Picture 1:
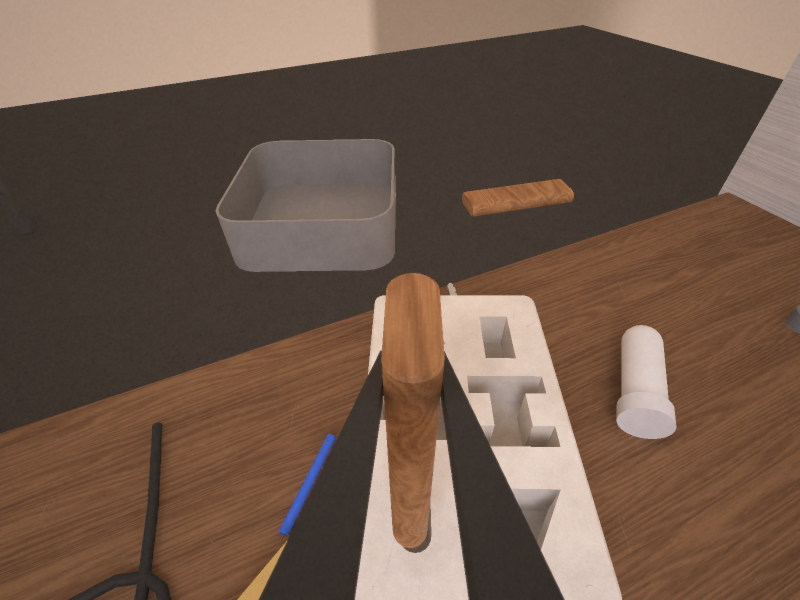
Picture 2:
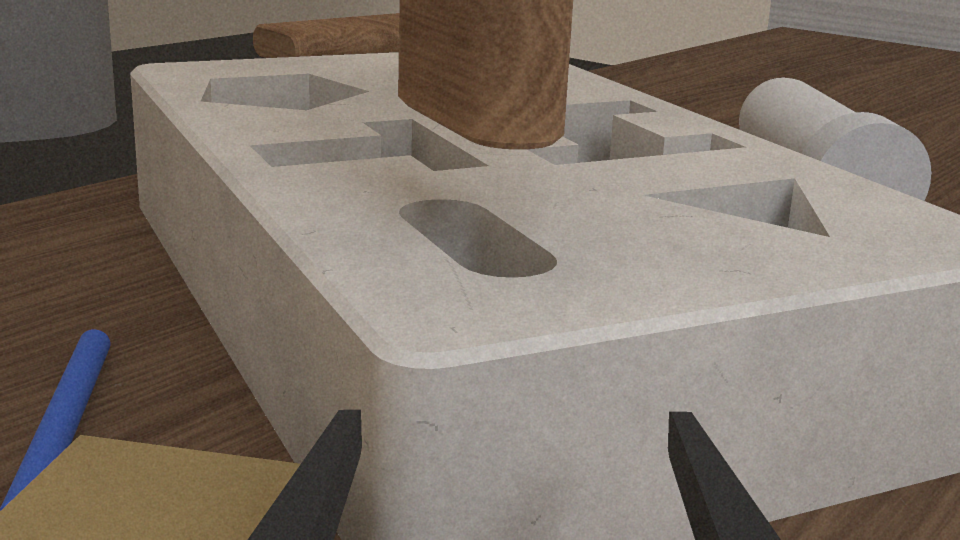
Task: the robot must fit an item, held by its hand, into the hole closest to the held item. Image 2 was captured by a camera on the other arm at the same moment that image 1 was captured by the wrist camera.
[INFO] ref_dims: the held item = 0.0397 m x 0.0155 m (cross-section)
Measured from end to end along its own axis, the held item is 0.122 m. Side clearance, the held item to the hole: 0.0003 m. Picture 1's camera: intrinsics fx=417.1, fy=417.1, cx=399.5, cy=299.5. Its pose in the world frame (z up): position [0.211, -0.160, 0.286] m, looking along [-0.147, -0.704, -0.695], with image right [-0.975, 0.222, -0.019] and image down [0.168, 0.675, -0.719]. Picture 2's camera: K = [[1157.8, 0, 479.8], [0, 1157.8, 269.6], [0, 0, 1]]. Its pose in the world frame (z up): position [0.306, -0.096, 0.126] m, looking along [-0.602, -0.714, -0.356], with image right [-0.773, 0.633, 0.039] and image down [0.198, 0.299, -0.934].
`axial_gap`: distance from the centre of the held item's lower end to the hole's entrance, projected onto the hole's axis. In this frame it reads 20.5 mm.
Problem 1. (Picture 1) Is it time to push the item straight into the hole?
No. Move the item 2.4 mm to the right and 4.2 mm away from the viewer. Then slide it straight in.
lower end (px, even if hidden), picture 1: (410, 501)
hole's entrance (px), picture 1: (414, 508)
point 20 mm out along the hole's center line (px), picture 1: (415, 492)
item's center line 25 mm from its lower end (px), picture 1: (410, 477)
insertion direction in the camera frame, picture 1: [0.02, 0.72, 0.70]
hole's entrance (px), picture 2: (473, 234)
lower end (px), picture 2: (476, 120)
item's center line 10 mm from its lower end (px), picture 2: (478, 56)
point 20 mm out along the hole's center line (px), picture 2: (478, 116)
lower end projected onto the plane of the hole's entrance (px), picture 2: (471, 244)
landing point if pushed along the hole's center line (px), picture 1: (410, 516)
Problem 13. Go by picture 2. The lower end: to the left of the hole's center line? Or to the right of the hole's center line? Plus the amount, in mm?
0.3 mm left
